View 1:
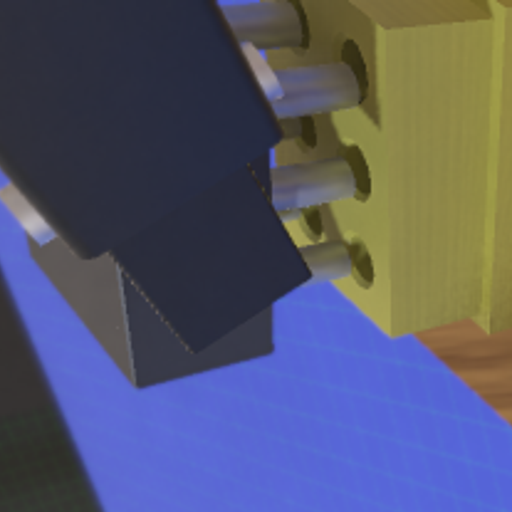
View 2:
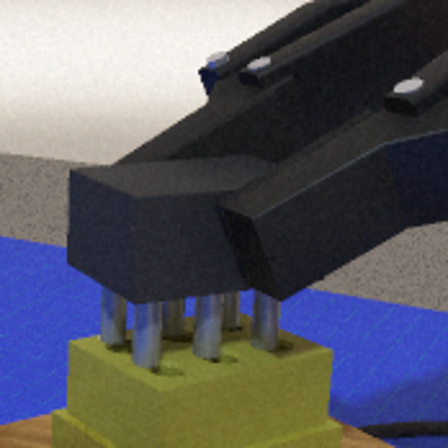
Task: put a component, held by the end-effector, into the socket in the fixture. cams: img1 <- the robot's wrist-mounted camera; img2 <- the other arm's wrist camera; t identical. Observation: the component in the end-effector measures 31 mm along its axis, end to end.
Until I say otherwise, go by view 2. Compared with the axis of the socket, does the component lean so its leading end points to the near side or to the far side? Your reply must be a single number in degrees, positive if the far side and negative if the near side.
0
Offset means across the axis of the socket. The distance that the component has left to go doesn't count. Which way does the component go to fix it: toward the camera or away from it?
Toward the camera, 0.8 mm.
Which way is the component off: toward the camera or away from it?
Away from the camera, 0.8 mm.
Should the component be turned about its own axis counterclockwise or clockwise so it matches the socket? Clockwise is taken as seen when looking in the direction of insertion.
Counterclockwise
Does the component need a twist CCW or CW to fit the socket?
It needs an 8° twist CCW.
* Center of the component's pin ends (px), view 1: [317, 147]
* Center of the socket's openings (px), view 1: [327, 146]
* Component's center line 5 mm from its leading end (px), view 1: [280, 153]
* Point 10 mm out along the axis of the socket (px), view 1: [250, 158]
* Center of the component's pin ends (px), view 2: [187, 342]
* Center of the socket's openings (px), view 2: [199, 345]
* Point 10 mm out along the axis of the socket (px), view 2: [202, 292]
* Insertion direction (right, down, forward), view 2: [0.01, 0.96, 0.27]
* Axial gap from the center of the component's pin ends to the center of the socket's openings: 0.1 mm
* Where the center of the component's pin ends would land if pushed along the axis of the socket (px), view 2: [187, 343]
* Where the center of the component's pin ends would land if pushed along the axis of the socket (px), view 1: [318, 147]
